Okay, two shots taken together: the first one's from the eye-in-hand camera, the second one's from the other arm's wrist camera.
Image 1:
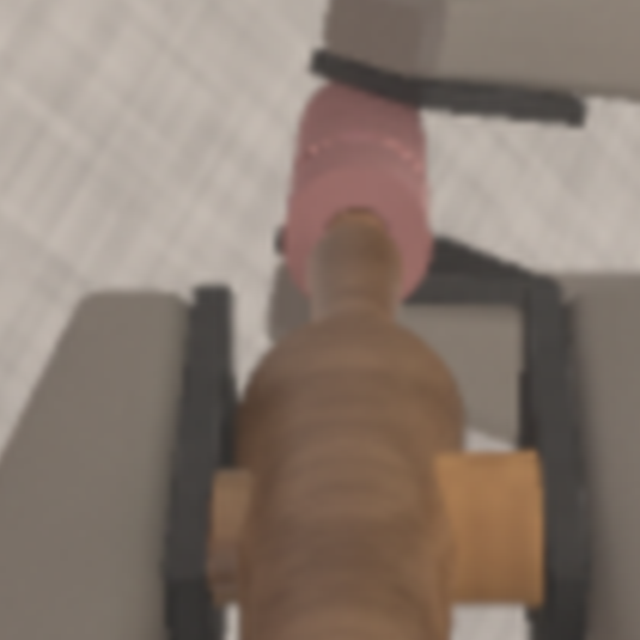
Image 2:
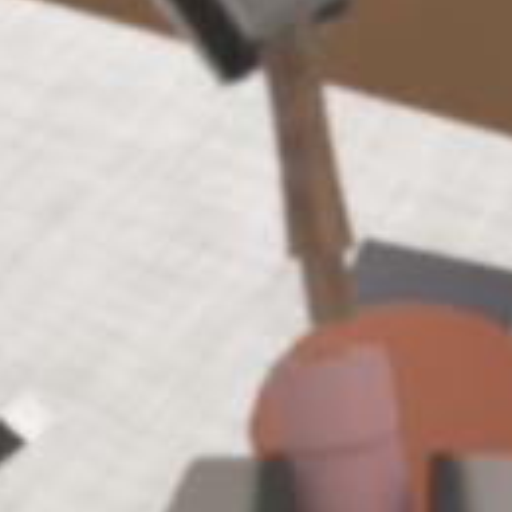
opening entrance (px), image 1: (356, 240)
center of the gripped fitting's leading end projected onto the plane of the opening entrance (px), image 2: (337, 354)
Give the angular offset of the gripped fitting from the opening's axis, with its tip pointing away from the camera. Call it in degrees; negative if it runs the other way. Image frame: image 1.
0.0
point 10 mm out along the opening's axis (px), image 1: (354, 290)
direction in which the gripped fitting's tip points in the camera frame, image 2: [0.16, 0.96, -0.21]
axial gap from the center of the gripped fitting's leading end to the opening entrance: 2.9 mm
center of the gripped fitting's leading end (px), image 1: (356, 239)
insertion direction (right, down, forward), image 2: [0.17, 0.96, -0.22]
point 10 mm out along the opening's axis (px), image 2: (308, 247)
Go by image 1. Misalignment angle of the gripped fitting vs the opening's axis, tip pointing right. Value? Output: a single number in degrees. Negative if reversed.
-0.3
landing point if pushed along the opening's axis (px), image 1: (357, 225)
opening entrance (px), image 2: (325, 356)
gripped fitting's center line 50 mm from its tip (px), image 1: (346, 594)
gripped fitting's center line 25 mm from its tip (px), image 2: (291, 61)
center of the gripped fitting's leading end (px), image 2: (332, 322)
